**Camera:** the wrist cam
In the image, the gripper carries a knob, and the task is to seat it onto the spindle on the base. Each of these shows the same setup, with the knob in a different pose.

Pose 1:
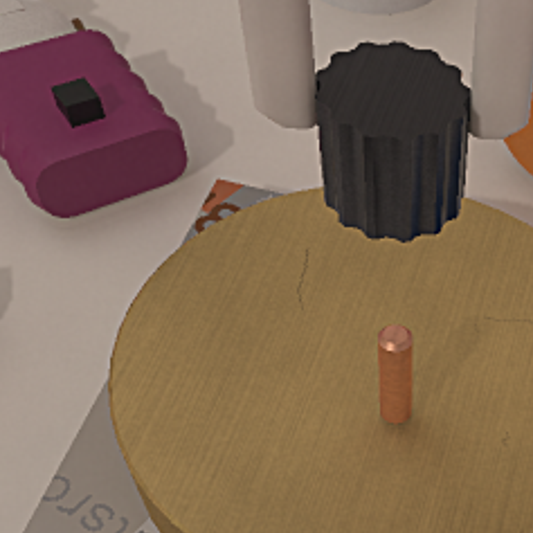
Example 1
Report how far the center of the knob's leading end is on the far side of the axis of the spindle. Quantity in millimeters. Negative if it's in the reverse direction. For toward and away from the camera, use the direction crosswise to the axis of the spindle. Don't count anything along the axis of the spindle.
0.0
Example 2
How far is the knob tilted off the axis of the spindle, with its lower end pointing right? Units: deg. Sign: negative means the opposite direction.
0.0
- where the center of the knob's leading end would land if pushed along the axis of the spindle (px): (395, 334)

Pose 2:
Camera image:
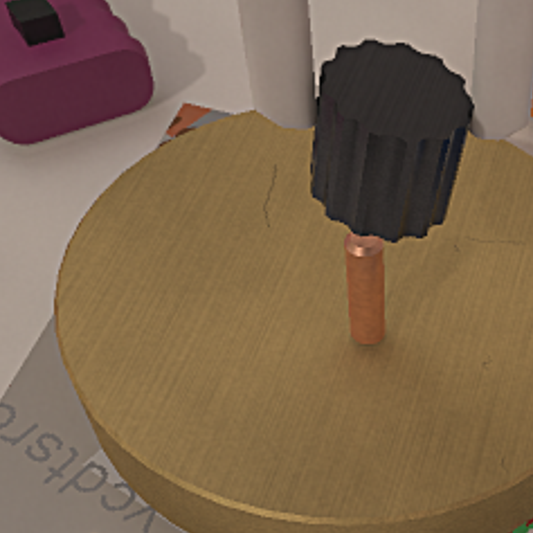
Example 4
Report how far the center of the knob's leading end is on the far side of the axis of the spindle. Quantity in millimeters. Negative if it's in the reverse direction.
-3.1
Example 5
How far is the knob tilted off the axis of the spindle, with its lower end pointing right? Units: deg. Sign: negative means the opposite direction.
-8.6
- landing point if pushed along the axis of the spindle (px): (382, 255)

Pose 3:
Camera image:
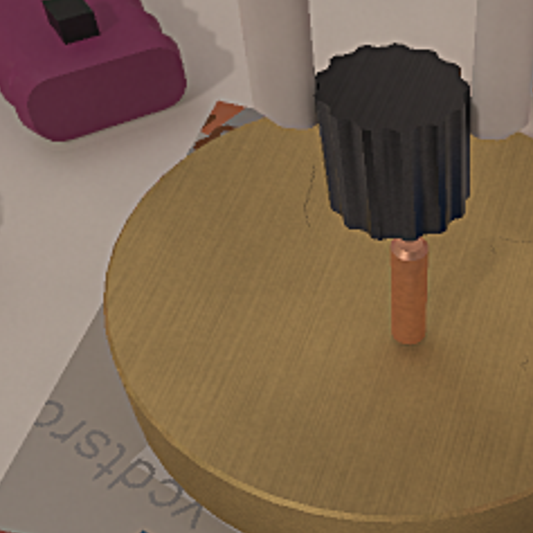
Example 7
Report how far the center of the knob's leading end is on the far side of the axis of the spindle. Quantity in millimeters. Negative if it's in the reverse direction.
-4.7
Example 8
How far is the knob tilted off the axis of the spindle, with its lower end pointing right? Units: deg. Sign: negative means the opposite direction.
3.1
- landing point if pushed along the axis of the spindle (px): (399, 268)

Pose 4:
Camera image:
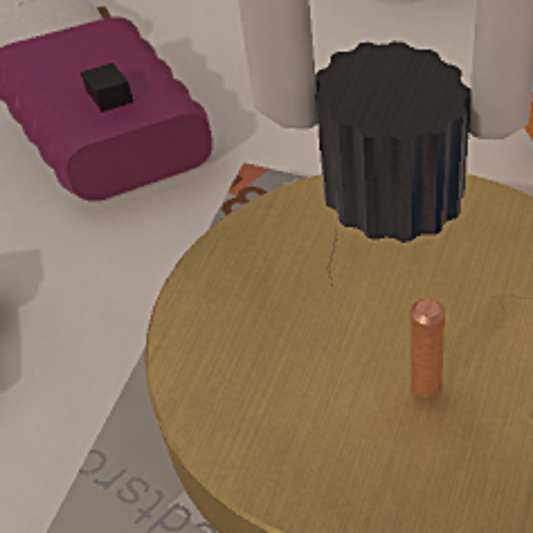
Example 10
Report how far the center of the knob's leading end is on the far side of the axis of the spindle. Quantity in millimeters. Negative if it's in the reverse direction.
-5.0
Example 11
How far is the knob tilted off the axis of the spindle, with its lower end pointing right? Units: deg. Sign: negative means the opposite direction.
0.1
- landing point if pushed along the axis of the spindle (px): (395, 332)

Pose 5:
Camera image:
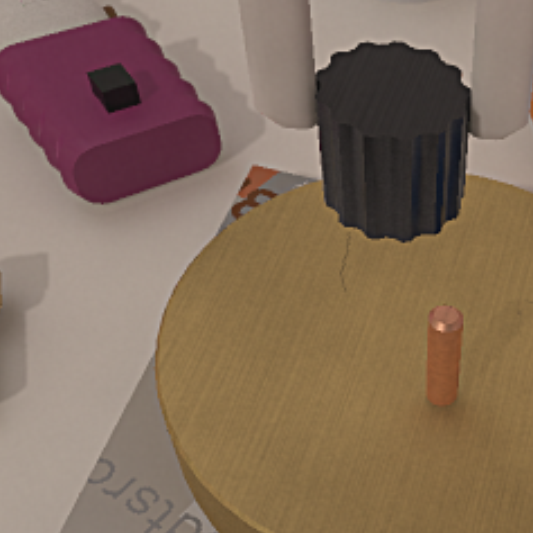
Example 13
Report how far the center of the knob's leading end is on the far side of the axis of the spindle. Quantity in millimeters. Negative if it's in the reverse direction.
-1.8
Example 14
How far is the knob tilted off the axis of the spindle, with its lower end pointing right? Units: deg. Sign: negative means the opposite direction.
0.0
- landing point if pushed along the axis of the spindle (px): (395, 321)
